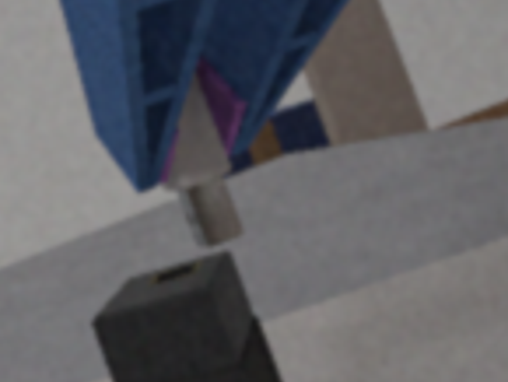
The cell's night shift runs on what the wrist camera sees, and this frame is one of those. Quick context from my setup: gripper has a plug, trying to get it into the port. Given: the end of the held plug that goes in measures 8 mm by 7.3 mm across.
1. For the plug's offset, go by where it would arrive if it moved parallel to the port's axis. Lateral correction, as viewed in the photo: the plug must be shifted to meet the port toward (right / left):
Left
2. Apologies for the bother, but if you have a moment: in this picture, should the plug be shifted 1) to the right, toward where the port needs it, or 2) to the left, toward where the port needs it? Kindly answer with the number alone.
2
